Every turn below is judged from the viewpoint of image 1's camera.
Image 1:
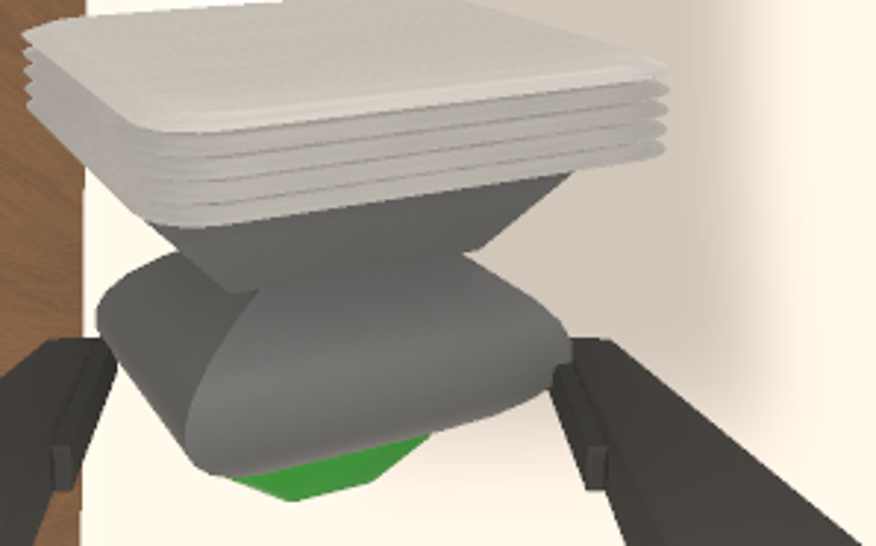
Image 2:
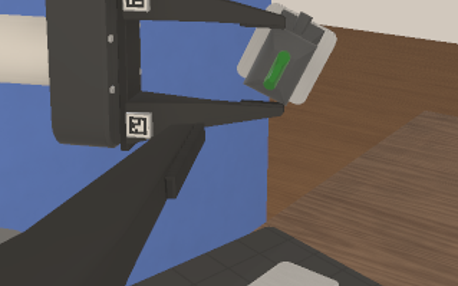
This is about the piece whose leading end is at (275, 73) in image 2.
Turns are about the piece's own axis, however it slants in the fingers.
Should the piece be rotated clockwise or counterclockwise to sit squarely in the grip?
clockwise
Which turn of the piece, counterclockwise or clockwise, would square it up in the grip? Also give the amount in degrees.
clockwise, 25 degrees
